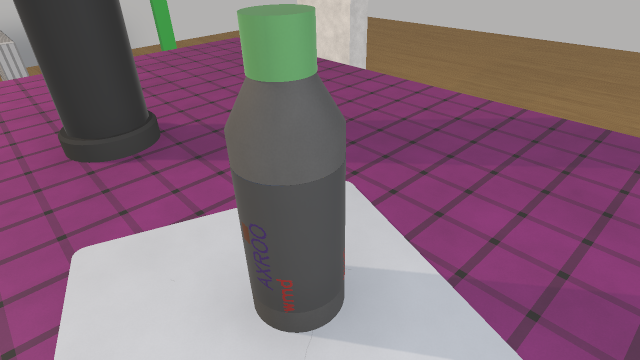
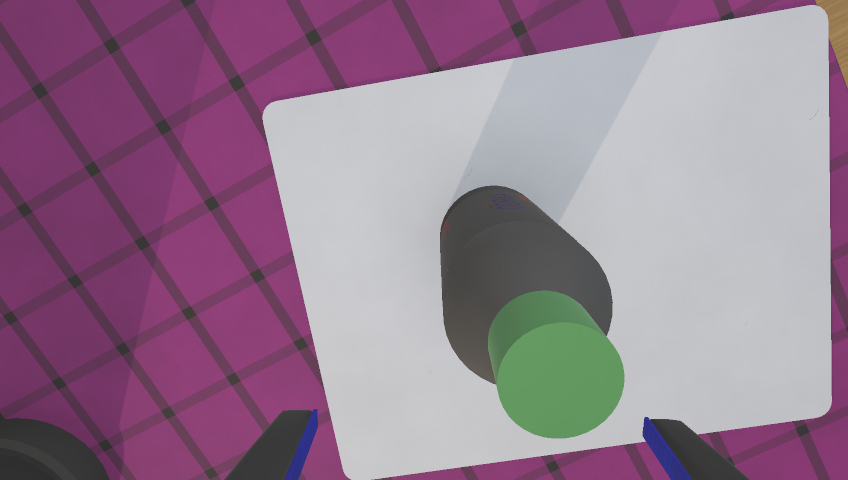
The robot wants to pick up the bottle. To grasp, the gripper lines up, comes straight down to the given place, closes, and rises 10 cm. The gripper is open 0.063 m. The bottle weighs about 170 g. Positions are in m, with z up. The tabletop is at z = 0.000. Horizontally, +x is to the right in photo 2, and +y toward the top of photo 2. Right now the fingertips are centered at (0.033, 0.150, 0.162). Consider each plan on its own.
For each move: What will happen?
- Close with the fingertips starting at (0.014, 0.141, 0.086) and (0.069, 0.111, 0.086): A finger catches its edge, and pushes it aside.
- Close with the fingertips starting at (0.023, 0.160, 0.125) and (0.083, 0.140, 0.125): It's held firmly, and lifts cleanly.
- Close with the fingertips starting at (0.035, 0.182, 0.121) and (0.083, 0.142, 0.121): It slips out as the fingers close.
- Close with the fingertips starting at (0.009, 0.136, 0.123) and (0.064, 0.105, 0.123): The fingers miss it, and close on air.
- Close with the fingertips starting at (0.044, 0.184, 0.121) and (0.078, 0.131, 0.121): It slips out as the fingers close.
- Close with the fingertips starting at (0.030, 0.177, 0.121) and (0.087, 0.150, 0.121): It slips out as the fingers close.
